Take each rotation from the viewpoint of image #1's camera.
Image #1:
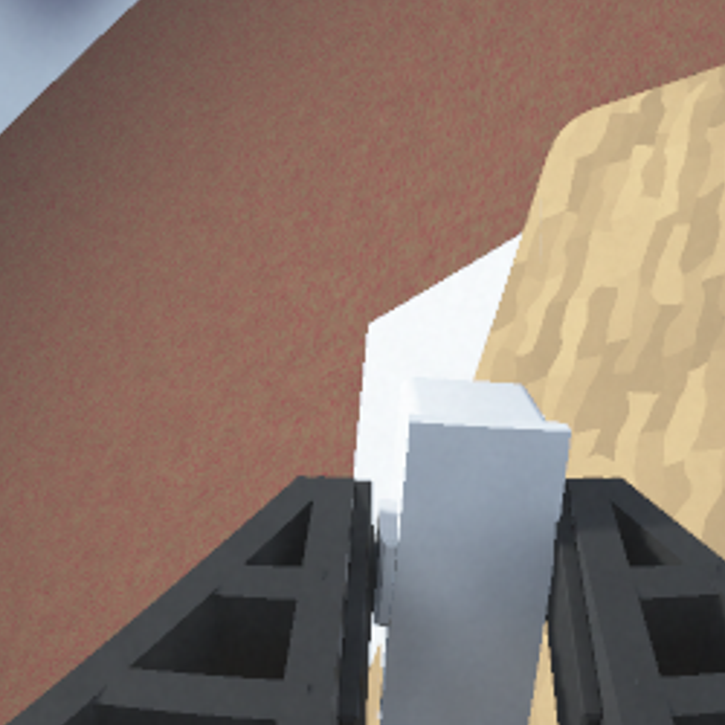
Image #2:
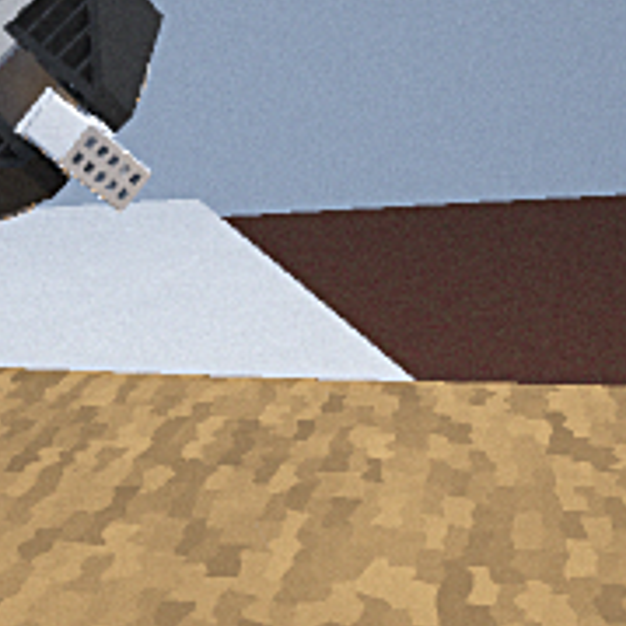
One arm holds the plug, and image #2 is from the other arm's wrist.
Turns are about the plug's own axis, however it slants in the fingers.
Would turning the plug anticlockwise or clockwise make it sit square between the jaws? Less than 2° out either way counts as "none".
anticlockwise
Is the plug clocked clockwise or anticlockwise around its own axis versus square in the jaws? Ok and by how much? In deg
clockwise, 5°
